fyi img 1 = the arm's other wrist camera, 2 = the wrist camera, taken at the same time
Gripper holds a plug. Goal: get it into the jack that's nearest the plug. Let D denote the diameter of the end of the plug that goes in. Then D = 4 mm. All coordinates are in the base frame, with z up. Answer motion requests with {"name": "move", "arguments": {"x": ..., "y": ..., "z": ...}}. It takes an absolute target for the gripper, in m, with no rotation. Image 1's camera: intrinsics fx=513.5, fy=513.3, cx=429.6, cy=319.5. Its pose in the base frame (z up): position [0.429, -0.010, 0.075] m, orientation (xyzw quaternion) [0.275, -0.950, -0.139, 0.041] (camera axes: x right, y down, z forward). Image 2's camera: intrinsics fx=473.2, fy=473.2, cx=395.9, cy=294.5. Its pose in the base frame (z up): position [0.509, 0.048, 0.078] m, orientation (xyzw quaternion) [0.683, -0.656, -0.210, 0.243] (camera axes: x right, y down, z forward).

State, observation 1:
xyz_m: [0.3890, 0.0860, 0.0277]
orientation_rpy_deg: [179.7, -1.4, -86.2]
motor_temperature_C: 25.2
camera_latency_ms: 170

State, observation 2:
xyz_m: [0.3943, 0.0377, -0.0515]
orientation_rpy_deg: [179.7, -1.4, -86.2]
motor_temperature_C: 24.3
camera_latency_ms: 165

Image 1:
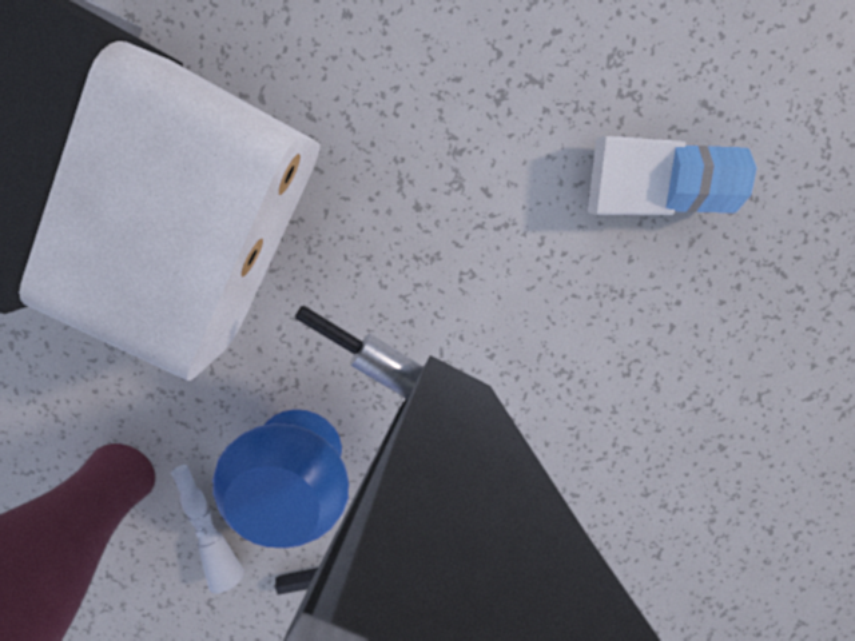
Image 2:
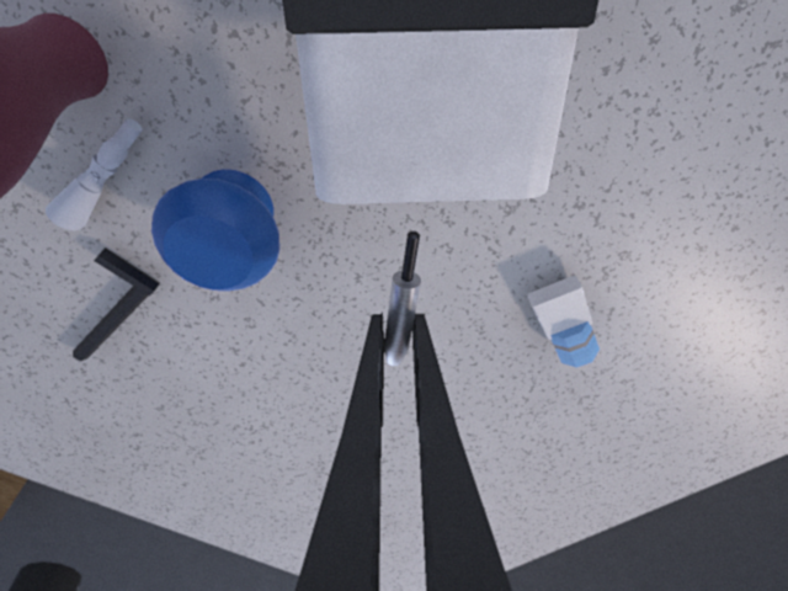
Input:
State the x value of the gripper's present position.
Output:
0.3943
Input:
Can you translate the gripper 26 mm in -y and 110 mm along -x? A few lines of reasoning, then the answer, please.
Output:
Now at [0.3943, 0.0377, -0.0515]
Move by [-0.1100, -0.0260, 0.0000]
x: 0.3943 - 0.1100 = 0.2843
y: 0.0377 - 0.0260 = 0.0117
z: -0.0515 + 0.0000 = -0.0515
So: {"name": "move", "arguments": {"x": 0.2843, "y": 0.0117, "z": -0.0515}}
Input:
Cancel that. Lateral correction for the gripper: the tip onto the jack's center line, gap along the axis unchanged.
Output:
{"name": "move", "arguments": {"x": 0.3947, "y": 0.0316, "z": -0.0536}}
